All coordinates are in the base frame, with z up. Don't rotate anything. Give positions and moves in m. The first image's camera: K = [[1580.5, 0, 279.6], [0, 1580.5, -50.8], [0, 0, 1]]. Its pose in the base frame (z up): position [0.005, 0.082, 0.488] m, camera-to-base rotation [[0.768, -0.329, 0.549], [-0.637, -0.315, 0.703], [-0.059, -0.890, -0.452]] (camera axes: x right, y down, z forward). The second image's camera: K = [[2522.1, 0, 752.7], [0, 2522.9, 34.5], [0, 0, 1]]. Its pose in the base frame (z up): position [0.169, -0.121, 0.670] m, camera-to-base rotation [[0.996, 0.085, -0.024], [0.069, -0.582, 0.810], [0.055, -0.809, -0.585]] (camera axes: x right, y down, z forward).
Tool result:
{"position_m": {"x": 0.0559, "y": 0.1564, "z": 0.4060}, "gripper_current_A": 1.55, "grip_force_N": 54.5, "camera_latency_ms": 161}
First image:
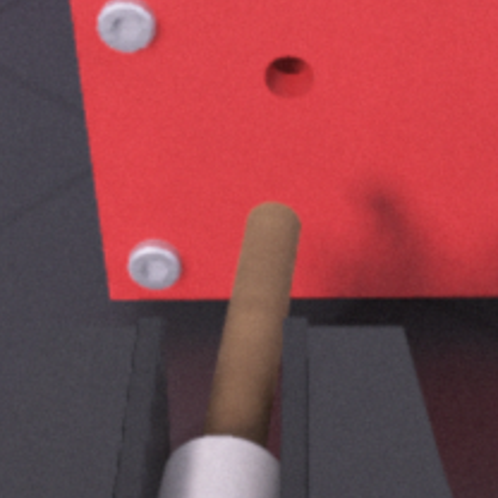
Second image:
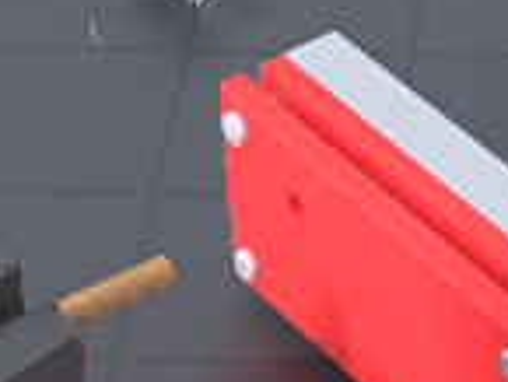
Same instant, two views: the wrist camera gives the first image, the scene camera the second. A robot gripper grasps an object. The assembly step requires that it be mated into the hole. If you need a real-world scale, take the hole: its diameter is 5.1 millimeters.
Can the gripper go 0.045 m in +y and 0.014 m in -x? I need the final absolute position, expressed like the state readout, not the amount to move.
{"x": 0.0419, "y": 0.2014, "z": 0.4060}
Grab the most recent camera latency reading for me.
161 ms
